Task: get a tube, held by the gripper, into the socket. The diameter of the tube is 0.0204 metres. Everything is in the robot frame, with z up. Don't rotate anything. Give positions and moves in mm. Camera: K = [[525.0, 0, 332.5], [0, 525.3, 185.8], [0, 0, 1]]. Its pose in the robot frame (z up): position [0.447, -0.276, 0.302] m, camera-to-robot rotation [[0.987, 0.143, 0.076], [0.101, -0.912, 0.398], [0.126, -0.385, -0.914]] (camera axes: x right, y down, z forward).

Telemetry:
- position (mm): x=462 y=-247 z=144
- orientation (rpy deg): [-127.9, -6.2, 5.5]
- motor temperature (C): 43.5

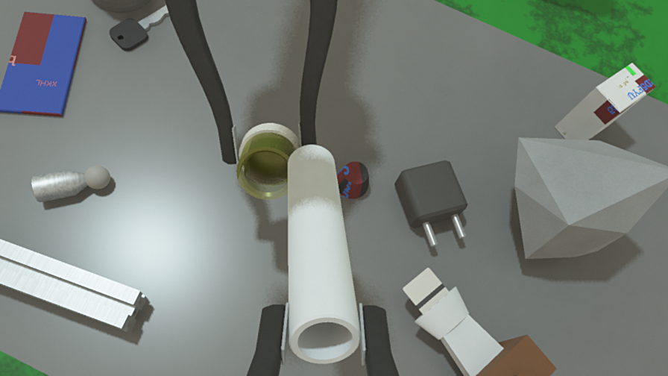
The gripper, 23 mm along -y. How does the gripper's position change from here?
x=0 y=-23 z=0
